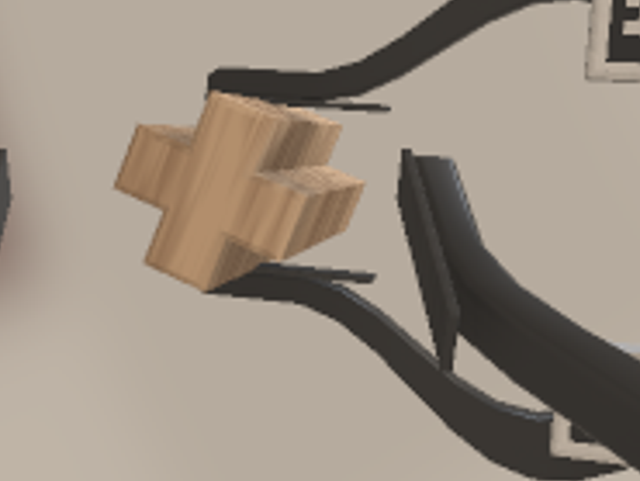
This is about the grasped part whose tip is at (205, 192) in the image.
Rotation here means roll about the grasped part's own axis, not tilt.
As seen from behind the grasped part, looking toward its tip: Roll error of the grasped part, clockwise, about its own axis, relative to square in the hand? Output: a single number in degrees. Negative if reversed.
-18
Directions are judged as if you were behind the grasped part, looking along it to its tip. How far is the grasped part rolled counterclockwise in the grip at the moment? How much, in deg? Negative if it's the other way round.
18
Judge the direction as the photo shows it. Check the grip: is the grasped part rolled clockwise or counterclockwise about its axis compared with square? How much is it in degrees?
18° clockwise
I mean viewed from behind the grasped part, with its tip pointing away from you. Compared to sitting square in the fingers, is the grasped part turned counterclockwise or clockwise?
counterclockwise
